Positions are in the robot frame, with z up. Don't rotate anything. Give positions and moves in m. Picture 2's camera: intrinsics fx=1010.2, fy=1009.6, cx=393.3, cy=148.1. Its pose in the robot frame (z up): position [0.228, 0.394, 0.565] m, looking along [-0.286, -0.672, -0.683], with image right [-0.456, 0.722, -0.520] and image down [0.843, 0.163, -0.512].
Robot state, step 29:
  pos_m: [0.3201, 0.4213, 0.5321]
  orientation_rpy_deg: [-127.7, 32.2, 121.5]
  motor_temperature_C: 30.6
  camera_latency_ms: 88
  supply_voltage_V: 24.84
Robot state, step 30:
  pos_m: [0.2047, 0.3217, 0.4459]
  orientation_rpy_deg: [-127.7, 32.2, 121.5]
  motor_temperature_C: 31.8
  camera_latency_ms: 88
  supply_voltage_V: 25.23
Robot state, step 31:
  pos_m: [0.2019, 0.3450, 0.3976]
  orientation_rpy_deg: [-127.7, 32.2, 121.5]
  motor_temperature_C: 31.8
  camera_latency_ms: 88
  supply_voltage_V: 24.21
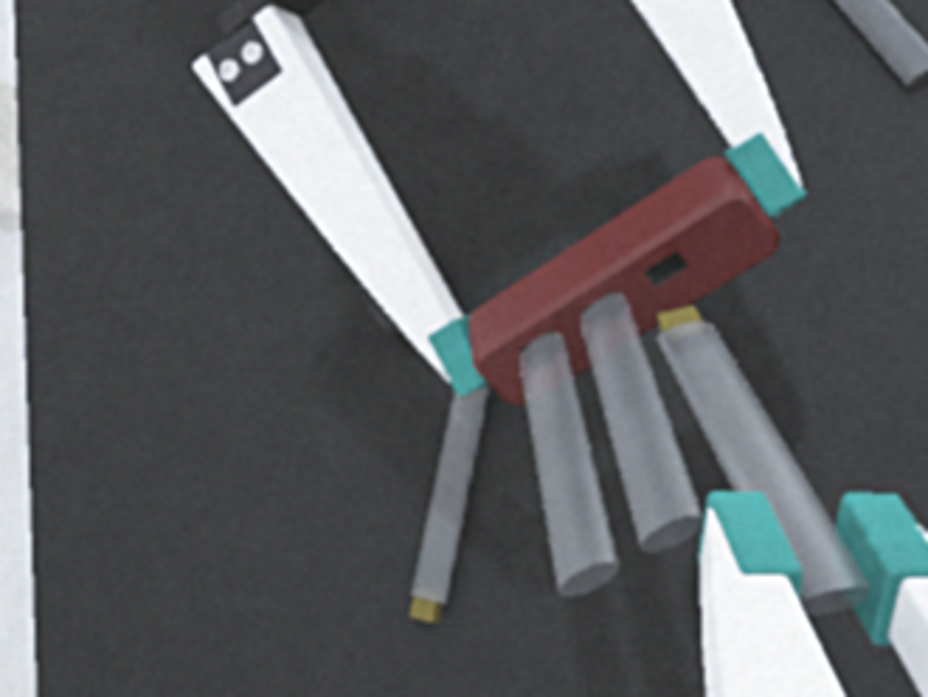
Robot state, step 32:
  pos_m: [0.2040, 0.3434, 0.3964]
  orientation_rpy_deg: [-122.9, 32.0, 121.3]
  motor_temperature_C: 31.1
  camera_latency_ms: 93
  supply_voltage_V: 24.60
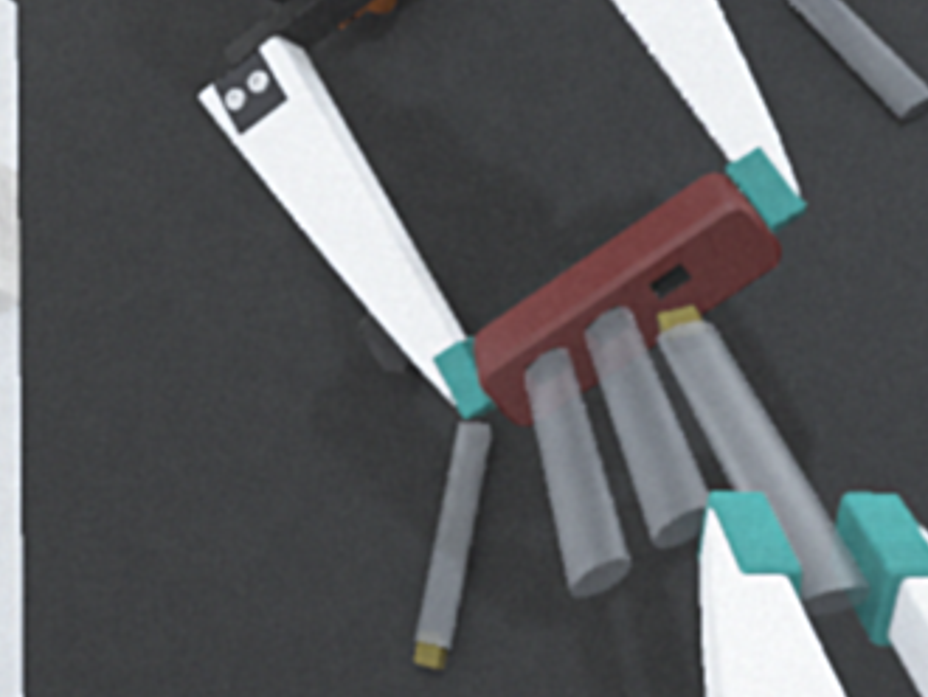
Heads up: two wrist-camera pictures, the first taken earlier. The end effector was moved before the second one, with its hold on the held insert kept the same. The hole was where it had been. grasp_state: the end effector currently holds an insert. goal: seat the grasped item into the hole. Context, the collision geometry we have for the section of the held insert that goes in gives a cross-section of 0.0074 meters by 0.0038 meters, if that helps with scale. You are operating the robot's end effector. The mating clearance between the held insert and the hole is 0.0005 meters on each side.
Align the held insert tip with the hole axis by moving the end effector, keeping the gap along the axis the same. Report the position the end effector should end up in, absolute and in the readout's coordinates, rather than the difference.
[0.2020, 0.3447, 0.3970]

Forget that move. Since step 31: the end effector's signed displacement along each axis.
[0.0021, -0.0016, -0.0012]

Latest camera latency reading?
93 ms

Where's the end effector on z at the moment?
0.3964 m
